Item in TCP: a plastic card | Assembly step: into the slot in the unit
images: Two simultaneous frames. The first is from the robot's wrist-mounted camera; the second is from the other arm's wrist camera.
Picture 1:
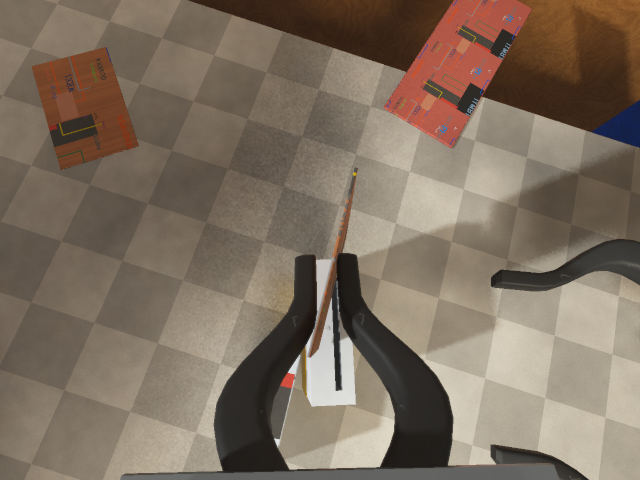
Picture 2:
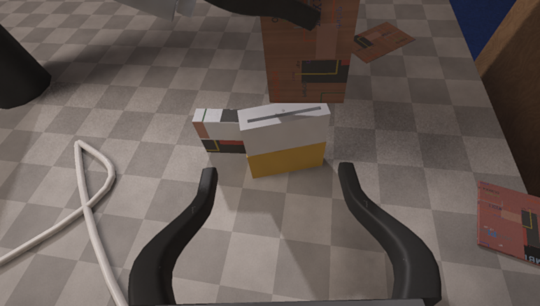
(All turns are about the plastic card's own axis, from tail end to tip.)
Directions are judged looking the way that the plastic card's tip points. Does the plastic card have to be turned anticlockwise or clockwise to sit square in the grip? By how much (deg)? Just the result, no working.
anticlockwise, 16°
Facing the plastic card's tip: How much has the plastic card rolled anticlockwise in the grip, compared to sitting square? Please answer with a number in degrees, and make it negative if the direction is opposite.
+16
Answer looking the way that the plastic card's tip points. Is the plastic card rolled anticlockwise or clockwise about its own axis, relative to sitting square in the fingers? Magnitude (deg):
clockwise, 16°
